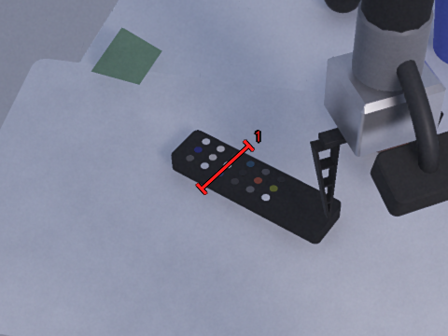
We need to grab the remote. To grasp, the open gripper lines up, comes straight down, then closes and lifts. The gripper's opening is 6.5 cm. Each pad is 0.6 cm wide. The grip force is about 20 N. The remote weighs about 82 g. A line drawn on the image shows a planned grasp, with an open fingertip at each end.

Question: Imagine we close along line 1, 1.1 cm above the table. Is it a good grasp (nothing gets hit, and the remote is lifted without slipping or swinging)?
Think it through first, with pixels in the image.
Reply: Open fingertips: [201, 188] and [248, 145]
Way in: clear.
The fingers overlap it by 0.6 cm from their tips.
Width at the pads: 4.1 cm
Once gripped, the pads press on it head-on.
Weight: about 82 g
Center of mass: [254, 184], 3.1 cm horizontally from the middle of where it's gripped
The pads can hold that.
Answer: Yes
